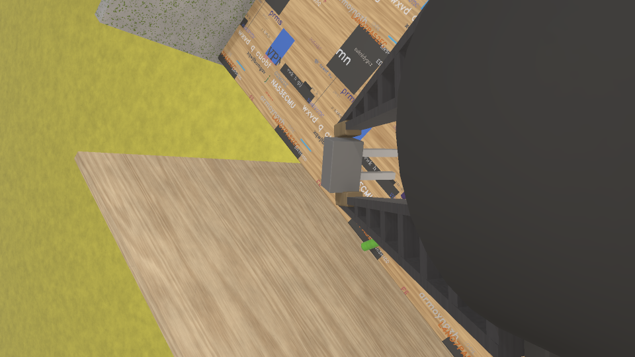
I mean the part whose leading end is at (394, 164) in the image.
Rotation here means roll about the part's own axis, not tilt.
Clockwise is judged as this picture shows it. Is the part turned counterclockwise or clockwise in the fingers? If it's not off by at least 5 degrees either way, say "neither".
clockwise
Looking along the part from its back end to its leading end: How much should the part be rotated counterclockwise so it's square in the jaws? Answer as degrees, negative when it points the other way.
15
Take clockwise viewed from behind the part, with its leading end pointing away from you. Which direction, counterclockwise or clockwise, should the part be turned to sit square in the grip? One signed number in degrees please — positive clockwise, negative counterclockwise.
-15
